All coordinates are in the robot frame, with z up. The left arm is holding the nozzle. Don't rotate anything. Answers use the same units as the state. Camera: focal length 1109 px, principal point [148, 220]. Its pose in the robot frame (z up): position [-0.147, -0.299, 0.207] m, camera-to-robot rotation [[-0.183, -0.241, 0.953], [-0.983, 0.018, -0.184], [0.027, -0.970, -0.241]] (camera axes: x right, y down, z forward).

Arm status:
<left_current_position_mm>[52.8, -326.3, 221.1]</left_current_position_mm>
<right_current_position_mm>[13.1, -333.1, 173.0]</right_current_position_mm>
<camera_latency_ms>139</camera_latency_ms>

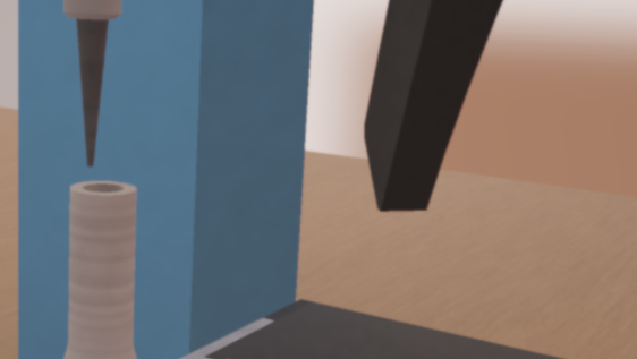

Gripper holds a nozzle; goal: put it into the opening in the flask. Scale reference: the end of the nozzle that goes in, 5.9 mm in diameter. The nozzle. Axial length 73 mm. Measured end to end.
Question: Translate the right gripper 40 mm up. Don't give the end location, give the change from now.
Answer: [0.0, 0.0, 40.0]
